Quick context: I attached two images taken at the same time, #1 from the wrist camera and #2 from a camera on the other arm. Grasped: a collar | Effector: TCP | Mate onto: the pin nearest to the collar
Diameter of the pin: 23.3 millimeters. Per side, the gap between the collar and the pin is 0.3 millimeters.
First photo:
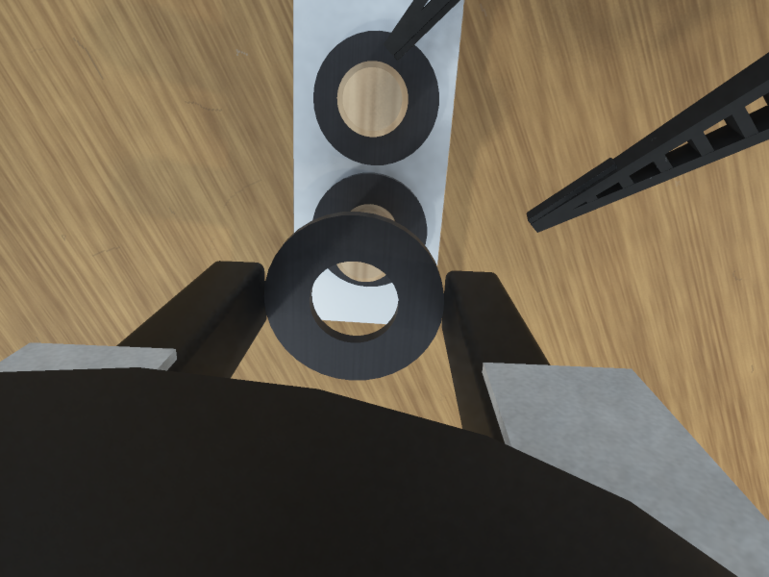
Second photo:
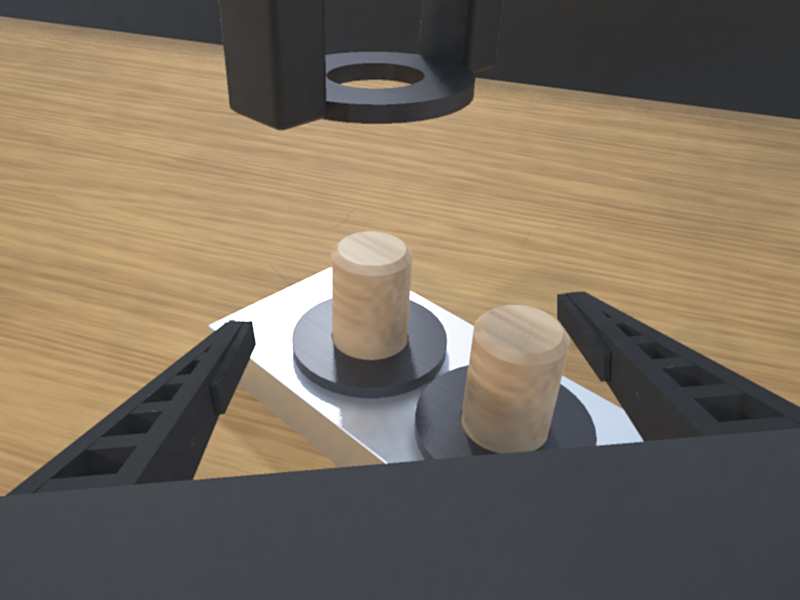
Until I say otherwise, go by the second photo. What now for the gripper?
It's lined up and straight, so guide it straight on.

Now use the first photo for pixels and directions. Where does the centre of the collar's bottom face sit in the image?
[355, 297]

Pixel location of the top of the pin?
[364, 253]

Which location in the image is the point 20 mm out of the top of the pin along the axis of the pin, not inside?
[361, 270]

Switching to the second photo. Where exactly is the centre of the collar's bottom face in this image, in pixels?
[375, 92]

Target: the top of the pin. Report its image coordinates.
[372, 247]

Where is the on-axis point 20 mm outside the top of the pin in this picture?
[373, 182]

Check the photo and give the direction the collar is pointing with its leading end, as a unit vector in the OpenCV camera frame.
[-0.01, 0.84, 0.55]

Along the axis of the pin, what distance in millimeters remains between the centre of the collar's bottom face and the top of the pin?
44 mm

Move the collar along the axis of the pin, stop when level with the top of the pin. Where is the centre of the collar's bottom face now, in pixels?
[372, 247]

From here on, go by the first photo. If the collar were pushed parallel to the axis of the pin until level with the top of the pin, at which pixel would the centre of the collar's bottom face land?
[364, 253]
